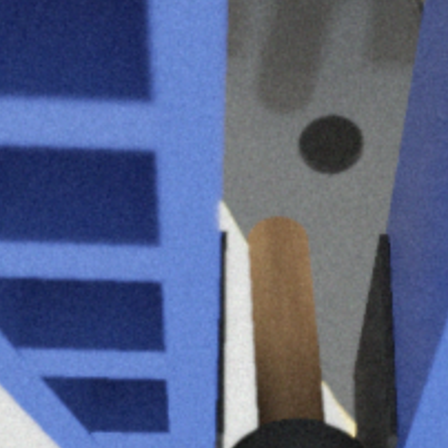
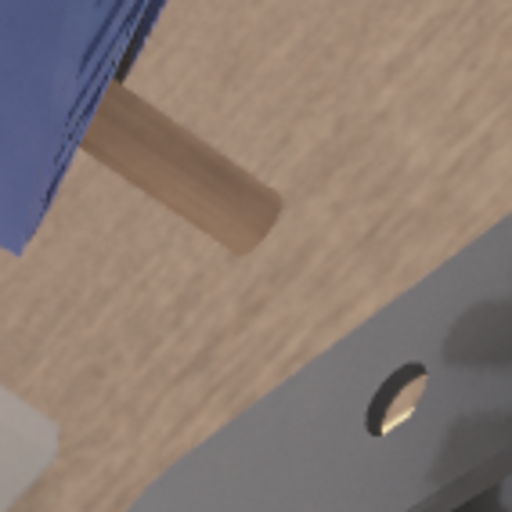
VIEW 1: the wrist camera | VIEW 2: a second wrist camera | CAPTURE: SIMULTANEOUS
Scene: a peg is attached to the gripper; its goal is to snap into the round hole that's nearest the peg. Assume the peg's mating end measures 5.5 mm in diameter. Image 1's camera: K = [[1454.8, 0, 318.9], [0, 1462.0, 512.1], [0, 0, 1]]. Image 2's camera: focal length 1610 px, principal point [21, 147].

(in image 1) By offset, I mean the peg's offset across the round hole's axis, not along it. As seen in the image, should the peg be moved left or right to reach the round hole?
Right

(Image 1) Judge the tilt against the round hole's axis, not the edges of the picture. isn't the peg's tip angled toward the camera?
yes

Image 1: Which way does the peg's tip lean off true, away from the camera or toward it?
Toward

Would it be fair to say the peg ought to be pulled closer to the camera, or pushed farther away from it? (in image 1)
pulled
